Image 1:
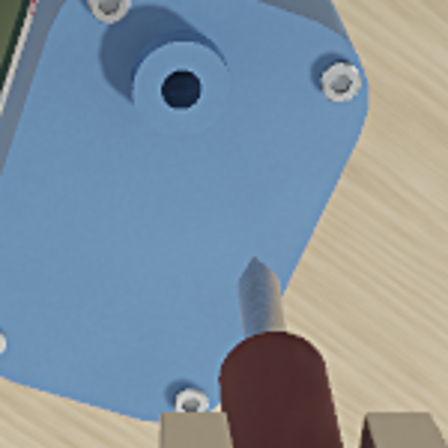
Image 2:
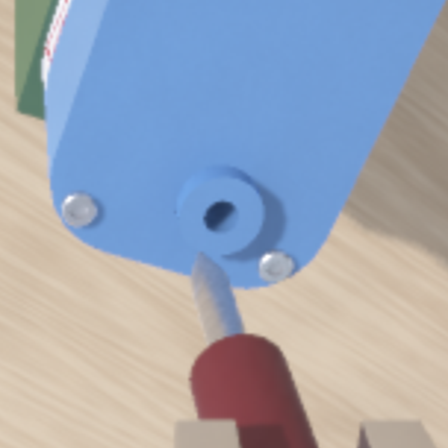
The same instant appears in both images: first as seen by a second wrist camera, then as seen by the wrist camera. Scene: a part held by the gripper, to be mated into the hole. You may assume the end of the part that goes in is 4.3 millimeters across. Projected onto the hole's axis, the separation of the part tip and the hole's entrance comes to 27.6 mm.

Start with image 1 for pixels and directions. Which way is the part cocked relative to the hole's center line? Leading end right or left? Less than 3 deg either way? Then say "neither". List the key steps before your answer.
Leading end at (254, 259)
30 mm back along its center line: (276, 402)
If it were straight, that would be at (287, 408)
The difference has a component of 9.8 px left
At about 11.35 px/mm, that's 9.8 / 11.35 = 0.9 mm
Its rear end leans asin(0.9 / 30) = 2° that way, so its leading end points right
Final answer: neither
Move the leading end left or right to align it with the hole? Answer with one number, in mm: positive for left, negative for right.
+4.3
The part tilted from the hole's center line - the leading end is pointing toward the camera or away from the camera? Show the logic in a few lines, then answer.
If it were straight, the part would be seen about 27° from end-on
It's seen about 25° from end-on
Its rear end leans 27 - 25 = 2° toward the camera, so its leading end points away from the camera
Final answer: Away
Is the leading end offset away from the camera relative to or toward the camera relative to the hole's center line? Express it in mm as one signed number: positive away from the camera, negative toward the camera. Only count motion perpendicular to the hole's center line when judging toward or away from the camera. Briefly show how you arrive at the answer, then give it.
Image 1: leading end at (254, 259), hole at (181, 89)
Image 2: leading end at (199, 253), hole at (221, 217)
Let g be the gap along the axis, d the offset away from image 1's camera, and s the offset to the right in image 1
s ≈ 4.3 mm
In image 1 it looks 18.6 mm out along the axis: 0.34 g + 0.94 d - 0.03 s = 18.6
In image 2 it looks 3.2 mm out along the axis: 0.45 g - 0.89 d - 0.07 s = 3.2
Solving: g = 27.5 mm, d = 10.0 mm
Final answer: +10.0
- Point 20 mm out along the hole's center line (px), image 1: (192, 155)
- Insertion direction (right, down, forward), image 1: [0.03, -0.59, 0.81]
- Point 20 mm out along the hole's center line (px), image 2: (242, 287)
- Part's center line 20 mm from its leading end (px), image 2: (228, 345)
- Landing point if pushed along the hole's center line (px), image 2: (175, 158)
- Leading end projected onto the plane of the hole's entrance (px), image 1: (232, 158)
